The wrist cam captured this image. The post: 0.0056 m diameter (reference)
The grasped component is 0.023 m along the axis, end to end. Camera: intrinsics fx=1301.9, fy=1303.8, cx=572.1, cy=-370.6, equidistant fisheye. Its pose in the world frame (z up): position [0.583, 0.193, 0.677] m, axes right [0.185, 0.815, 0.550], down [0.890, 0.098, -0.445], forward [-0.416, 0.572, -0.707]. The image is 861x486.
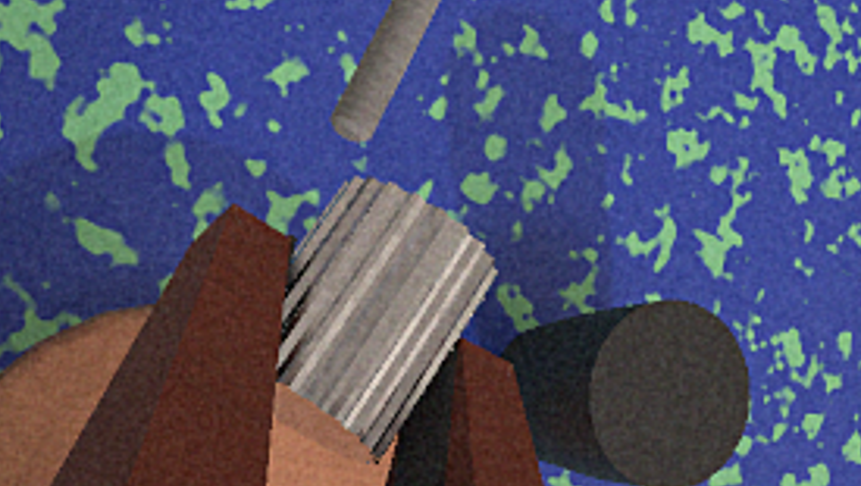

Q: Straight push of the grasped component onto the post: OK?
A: No. Swing the grasped component's tail end 7.7 degrees to the right and 4.2 degrees further from the camera, pivoting on its leading end. Move the grasped component 12 mm to the left and 27 mm further from the camera. Then push it straight on.

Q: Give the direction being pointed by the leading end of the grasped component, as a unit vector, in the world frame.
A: [-0.69, 0.72, -0.02]

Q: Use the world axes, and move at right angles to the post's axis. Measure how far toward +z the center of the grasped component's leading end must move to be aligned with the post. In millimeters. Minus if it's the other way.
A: -29
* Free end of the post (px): (347, 134)
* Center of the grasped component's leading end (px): (418, 232)
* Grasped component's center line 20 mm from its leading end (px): (310, 392)
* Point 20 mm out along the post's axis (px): (274, 273)
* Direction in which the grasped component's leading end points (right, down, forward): [0.45, -0.53, 0.72]
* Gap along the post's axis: 15 mm
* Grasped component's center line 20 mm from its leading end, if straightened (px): (334, 408)
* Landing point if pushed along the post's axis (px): (477, 107)
